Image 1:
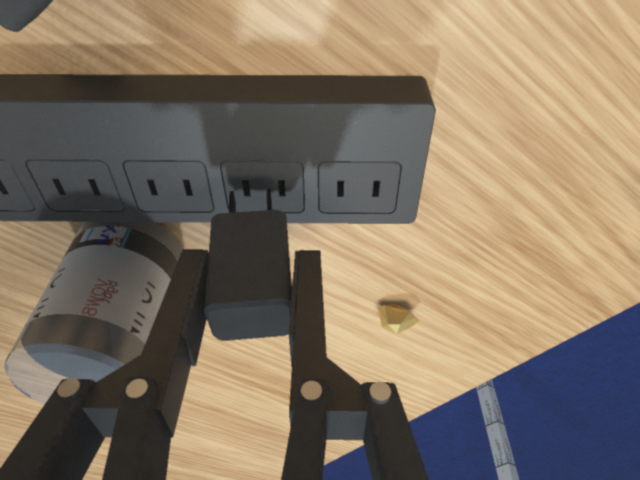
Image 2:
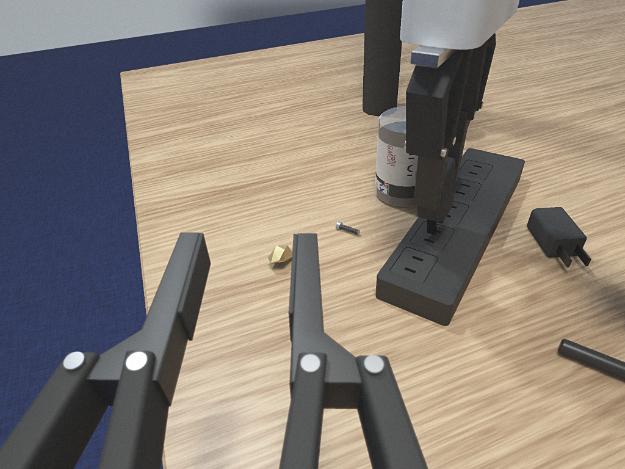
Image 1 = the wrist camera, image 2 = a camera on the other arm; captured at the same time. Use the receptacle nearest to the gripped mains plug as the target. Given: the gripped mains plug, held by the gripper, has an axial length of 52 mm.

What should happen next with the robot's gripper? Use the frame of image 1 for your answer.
Tilt the gripped mains plug's back end 7° to the left and 3° nearer to the camera, pivoting on its tip. Shift the gripped mains plug 4.0 mm to the right and 1.3 mm nearer to the camera. Then push it straight in.

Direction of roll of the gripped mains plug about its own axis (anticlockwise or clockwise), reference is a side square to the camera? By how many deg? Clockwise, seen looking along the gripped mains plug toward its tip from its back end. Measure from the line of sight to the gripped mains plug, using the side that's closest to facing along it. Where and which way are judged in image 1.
Anticlockwise, 6°
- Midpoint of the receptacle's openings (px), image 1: [264, 188]
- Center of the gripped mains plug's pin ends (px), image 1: [251, 195]
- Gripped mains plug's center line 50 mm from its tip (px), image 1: [251, 316]
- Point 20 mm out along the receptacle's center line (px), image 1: [258, 225]
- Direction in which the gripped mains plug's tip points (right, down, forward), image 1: [-0.10, -0.76, 0.64]
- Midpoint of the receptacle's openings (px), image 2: [432, 235]
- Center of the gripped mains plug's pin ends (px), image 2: [435, 227]
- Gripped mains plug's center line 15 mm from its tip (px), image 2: [435, 211]
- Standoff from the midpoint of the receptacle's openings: 3.9 mm
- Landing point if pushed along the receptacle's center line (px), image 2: [434, 232]
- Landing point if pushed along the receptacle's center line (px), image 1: [252, 188]

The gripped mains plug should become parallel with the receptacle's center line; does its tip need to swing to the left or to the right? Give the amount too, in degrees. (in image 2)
Left, 7°
